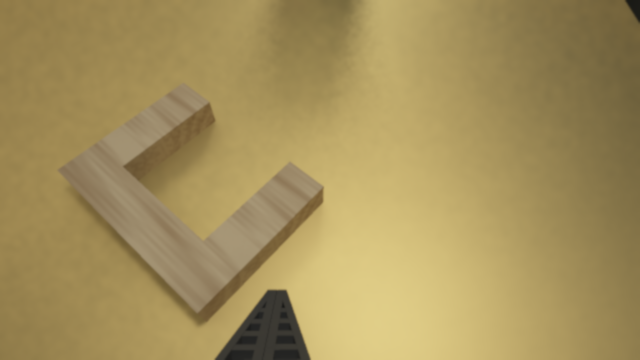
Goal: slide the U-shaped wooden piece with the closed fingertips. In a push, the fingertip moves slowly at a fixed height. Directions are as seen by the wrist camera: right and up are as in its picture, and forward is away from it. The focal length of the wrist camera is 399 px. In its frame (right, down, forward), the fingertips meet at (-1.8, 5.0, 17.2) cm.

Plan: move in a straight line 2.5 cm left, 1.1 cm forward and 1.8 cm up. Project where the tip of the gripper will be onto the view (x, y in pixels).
(224, 250)

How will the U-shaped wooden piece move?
It slides along with almost no turn.

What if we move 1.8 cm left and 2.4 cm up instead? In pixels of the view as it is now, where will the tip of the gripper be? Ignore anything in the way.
(235, 240)

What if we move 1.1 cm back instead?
(274, 305)
